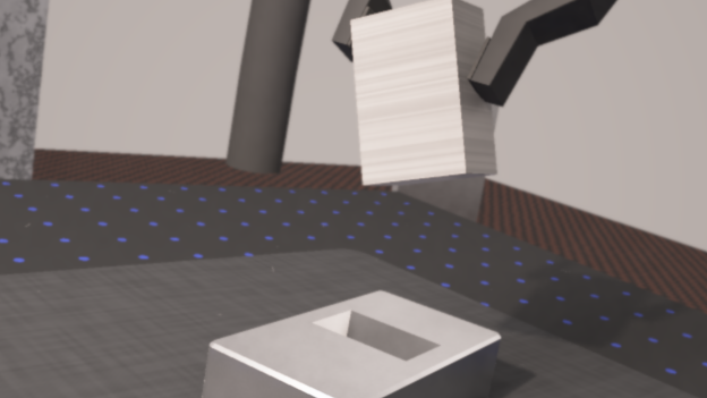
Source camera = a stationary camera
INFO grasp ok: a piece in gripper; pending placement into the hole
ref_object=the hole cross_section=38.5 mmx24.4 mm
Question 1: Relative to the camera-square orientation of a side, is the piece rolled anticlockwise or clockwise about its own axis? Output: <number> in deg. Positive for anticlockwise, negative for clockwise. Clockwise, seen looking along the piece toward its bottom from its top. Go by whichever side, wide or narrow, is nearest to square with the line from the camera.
-28
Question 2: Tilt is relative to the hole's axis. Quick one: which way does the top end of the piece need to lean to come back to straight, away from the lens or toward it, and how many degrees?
Toward the lens, 13°
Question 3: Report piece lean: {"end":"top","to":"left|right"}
{"end":"top","to":"left"}
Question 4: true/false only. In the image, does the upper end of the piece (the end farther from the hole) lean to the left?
true
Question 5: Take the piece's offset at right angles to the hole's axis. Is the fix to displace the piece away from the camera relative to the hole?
Yes
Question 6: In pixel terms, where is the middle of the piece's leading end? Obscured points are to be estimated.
(430, 179)
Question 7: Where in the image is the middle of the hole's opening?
(376, 333)
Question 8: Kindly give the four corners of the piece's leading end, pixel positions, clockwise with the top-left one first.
(363, 185), (465, 173), (497, 174), (399, 185)
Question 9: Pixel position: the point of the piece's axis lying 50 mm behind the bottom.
(417, 31)
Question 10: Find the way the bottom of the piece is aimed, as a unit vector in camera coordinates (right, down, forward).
[0.07, 1.00, -0.06]
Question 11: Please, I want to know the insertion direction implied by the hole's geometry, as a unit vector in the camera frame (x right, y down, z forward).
[-0.16, 0.97, 0.18]
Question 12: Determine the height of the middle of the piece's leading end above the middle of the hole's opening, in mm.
57.0 mm
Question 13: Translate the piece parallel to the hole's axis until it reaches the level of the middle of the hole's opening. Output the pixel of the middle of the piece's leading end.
(399, 341)
